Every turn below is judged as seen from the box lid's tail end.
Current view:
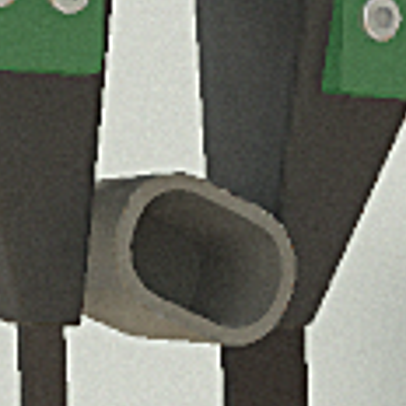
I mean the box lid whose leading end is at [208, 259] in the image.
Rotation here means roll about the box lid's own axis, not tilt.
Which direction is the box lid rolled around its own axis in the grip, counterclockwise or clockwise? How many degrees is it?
Counterclockwise, 22°
